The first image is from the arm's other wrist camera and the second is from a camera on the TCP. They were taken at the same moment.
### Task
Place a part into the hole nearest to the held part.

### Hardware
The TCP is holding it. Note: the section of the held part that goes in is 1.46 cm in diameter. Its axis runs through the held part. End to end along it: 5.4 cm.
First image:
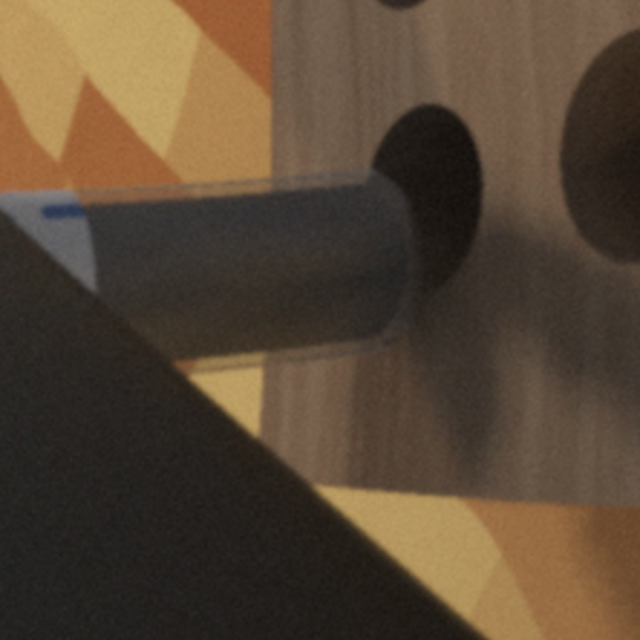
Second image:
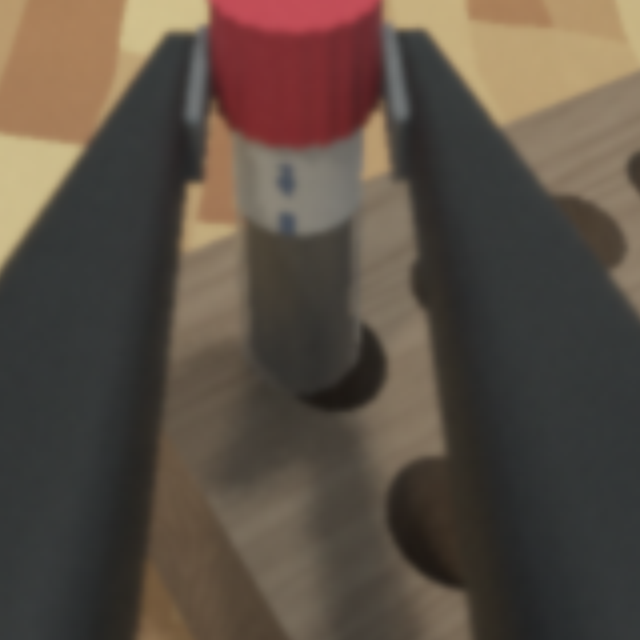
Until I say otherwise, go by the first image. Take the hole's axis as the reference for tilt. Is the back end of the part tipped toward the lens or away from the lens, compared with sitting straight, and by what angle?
Away from the lens, 9°
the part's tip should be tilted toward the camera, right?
no
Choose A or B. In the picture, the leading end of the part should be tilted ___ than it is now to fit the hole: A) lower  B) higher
A
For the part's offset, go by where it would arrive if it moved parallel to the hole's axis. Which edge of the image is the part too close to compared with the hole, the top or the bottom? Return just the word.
bottom
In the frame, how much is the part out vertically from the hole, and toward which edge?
4.9 mm, toward the bottom edge
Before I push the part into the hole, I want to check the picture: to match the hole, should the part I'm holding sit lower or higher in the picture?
higher
